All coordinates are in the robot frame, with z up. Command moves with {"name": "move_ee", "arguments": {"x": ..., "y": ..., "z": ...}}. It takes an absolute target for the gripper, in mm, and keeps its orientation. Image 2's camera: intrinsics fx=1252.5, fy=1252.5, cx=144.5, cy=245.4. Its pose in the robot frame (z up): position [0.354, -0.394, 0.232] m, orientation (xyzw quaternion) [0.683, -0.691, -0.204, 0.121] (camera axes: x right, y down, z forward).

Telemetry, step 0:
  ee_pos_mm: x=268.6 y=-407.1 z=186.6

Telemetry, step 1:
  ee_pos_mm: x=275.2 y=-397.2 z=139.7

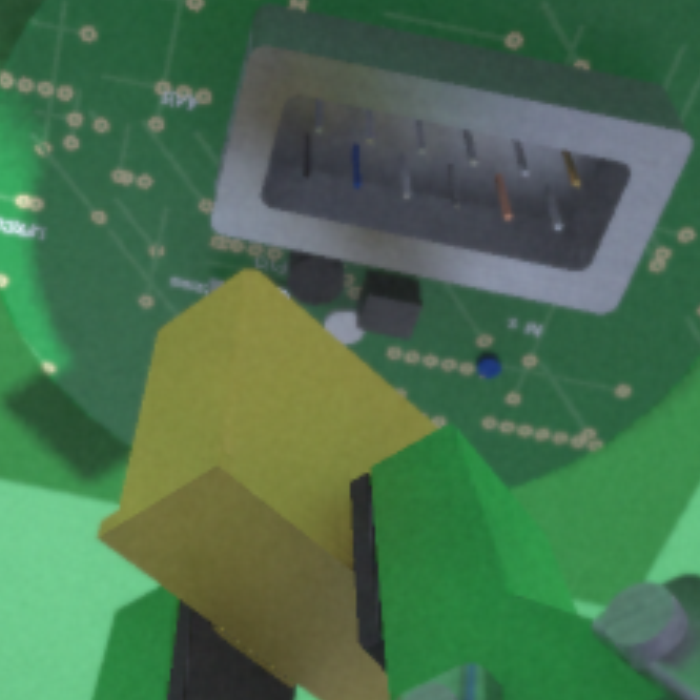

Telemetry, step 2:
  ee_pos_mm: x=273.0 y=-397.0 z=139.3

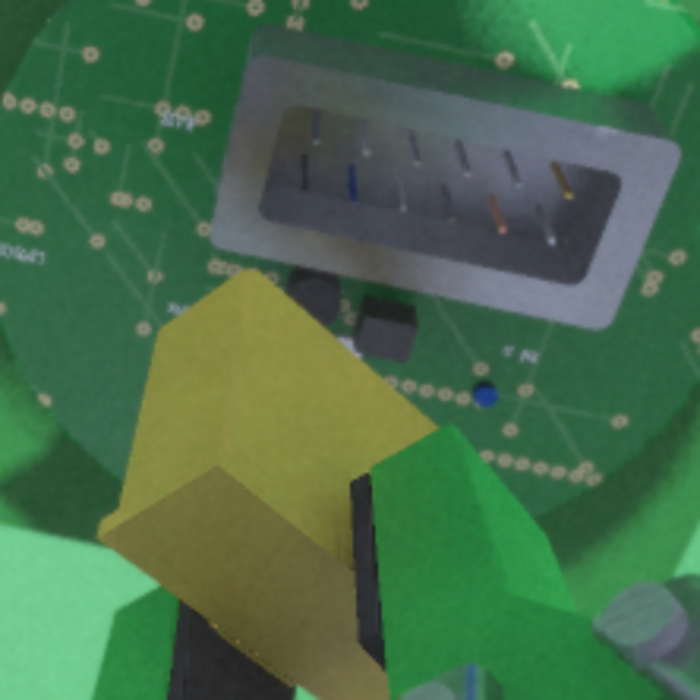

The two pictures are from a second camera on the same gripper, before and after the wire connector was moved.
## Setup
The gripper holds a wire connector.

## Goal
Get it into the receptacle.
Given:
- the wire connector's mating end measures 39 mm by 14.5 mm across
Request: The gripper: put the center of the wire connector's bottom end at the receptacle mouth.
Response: {"name": "move_ee", "arguments": {"x": 287.6, "y": -409.4, "z": 116.8}}
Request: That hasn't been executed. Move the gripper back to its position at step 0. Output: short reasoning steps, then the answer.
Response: Now at x=273.0 y=-397.0 z=139.3
Move by x=-4.4 y=-10.1 z=47.3
x: 273.0 - 4.4 = 268.6
y: -397.0 - 10.1 = -407.1
z: 139.3 + 47.3 = 186.6
Answer: {"name": "move_ee", "arguments": {"x": 268.6, "y": -407.1, "z": 186.6}}
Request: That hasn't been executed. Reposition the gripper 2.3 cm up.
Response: {"name": "move_ee", "arguments": {"x": 273.0, "y": -397.0, "z": 162.3}}
